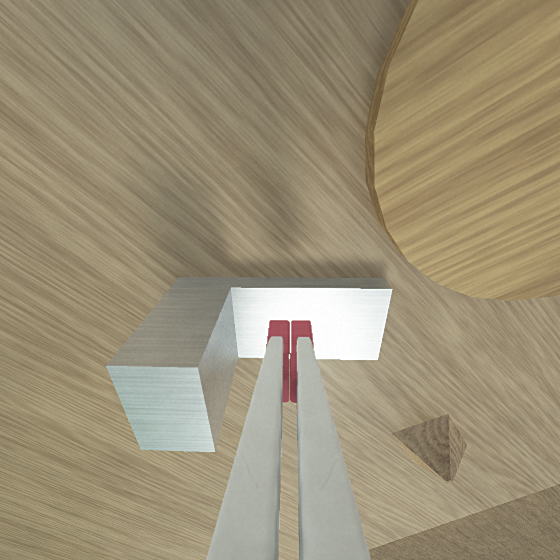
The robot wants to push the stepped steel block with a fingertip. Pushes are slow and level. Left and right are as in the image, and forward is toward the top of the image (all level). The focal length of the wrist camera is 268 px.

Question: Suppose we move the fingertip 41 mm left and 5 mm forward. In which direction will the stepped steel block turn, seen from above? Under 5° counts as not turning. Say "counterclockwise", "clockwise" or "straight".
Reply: counterclockwise

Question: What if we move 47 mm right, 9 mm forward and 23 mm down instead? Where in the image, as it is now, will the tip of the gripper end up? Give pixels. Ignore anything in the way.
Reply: (386, 288)
